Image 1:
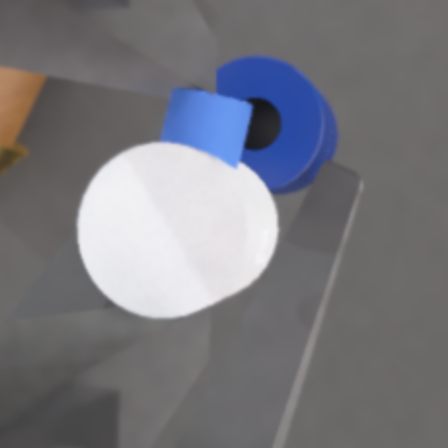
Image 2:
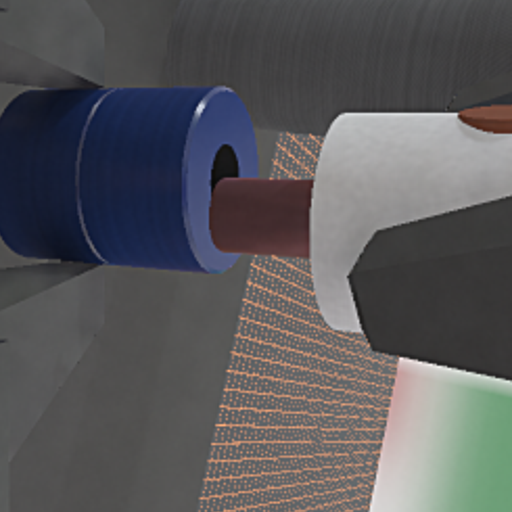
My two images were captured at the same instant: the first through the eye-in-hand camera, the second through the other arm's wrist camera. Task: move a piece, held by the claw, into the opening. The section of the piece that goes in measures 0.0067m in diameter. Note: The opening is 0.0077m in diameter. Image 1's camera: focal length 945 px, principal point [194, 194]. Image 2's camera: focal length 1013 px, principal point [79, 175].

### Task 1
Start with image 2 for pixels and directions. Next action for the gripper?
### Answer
Move the piece 3.3 mm up in the image and 14.2 mm farther from the camera. Then guide it straight in.
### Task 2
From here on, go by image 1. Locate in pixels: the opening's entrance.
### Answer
[254, 123]
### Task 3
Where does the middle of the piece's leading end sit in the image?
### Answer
[222, 224]
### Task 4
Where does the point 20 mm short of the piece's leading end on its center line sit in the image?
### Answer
[188, 227]
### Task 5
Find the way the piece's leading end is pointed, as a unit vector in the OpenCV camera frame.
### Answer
[0.23, 0.01, 0.97]
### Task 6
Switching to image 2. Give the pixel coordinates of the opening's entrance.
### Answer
[225, 180]
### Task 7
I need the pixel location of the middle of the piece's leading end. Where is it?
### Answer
[223, 214]
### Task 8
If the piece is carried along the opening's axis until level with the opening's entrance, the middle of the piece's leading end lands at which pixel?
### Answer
[163, 211]
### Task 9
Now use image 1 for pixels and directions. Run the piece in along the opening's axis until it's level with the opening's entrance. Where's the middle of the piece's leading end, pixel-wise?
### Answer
[231, 223]
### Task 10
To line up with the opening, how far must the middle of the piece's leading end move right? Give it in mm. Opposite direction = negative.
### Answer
3.4
